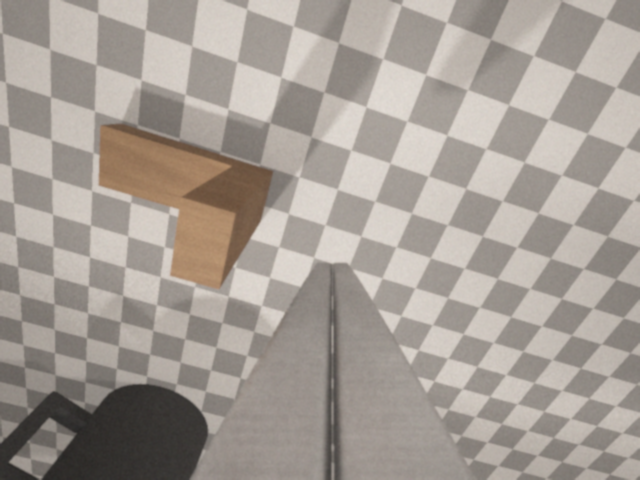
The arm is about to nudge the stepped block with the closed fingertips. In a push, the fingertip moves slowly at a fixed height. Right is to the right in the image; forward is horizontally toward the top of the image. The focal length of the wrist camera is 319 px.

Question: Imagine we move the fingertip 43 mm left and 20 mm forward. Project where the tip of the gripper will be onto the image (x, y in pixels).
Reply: (199, 212)

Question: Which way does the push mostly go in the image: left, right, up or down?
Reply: left

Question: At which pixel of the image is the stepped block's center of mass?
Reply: (203, 193)

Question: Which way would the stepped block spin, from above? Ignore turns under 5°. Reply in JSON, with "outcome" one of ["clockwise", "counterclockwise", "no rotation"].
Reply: {"outcome": "counterclockwise"}
